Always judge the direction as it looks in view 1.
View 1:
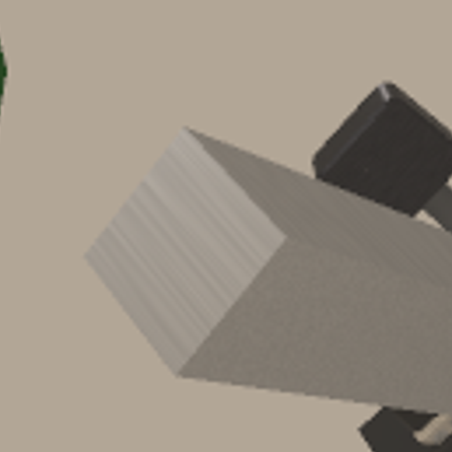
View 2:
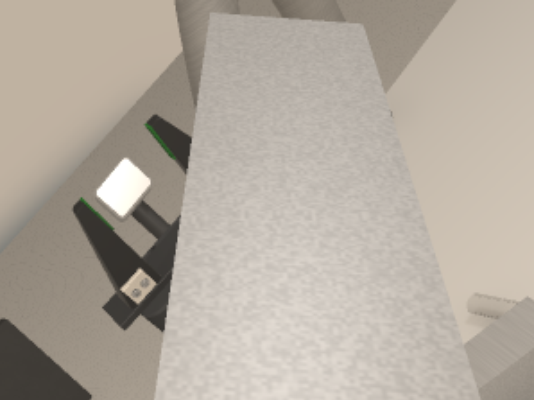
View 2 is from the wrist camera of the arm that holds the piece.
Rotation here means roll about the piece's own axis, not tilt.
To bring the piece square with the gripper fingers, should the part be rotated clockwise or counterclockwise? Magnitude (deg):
clockwise, 8°
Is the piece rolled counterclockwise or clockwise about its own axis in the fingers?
counterclockwise
